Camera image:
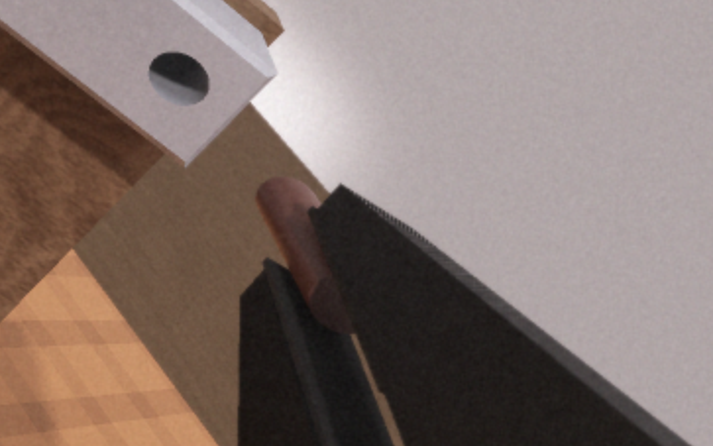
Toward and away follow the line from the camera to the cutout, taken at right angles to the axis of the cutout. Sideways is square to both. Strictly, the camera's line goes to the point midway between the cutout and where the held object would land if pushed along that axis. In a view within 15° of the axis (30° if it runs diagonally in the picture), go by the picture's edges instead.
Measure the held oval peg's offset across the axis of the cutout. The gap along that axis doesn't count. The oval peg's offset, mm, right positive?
9.1 mm

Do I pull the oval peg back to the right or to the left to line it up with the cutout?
left

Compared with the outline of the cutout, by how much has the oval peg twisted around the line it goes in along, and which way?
Anticlockwise, 6°.

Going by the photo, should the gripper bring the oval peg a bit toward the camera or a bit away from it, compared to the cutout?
A bit toward the camera, 12.6 mm.

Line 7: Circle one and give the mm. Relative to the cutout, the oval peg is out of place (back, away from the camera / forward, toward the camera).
Back, away from the camera, 12.6 mm

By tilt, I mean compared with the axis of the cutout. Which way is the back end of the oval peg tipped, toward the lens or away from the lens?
Toward the lens

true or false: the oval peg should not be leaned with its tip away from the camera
true

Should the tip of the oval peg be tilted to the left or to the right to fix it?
The tip should be tilted to the right.

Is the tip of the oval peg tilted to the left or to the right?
The tip is tilted to the left.
